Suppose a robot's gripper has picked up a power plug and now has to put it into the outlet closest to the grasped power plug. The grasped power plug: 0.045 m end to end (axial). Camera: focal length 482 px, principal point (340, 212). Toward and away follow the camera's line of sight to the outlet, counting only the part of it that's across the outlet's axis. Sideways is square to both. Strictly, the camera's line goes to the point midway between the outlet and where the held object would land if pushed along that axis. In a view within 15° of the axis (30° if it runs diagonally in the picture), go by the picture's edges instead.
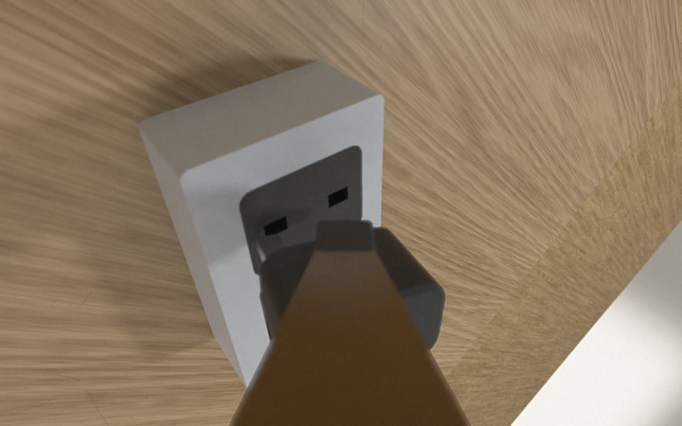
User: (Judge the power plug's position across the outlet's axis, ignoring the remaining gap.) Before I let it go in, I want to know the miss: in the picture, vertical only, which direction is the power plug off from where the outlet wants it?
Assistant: Down
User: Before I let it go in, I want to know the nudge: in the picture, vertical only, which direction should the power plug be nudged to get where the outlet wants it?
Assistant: Up
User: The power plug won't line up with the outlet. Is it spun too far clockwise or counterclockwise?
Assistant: It's spun 8° too far clockwise.
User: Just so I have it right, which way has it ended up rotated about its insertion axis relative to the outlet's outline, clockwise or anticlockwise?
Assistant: Clockwise
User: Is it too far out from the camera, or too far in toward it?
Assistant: Too far in toward the camera, 0.8 mm.
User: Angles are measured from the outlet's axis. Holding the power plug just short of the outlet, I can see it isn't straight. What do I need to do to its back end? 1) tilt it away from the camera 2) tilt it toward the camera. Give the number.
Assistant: 1
